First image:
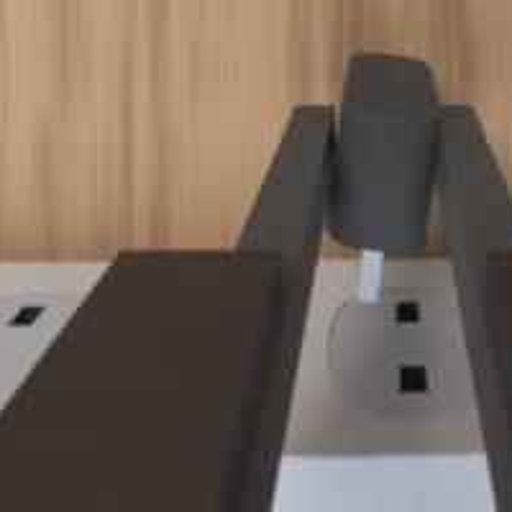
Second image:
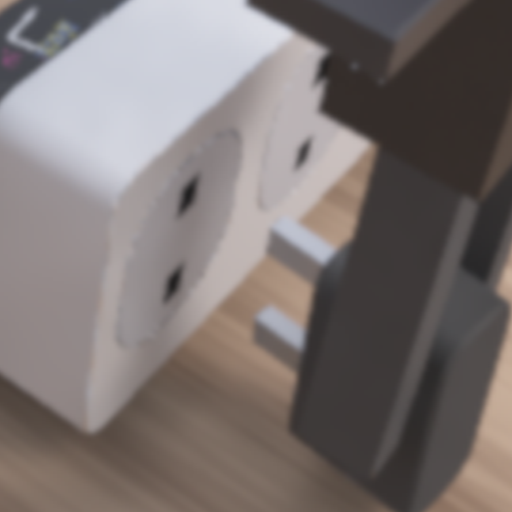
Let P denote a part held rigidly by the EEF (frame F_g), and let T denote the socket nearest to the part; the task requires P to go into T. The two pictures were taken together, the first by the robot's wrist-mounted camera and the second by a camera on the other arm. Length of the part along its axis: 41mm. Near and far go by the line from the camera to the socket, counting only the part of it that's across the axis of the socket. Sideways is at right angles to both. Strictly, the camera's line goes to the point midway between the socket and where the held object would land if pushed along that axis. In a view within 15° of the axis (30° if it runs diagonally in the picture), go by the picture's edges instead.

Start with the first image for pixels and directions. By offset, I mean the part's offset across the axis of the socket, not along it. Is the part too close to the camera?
No.
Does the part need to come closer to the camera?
Yes.
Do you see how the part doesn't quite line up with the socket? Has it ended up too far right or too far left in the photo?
It's ended up too far left.
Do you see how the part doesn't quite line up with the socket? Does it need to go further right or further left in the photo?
It needs to go further right.
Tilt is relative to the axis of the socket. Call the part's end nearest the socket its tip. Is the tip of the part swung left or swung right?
It's swung left.
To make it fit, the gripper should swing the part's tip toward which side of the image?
Right
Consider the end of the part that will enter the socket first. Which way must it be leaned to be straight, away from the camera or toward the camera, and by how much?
Toward the camera, 2.9°
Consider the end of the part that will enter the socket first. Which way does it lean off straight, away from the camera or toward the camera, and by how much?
Away from the camera, 2.9°
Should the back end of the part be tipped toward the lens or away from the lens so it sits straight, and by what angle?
Away from the lens, 2.9°
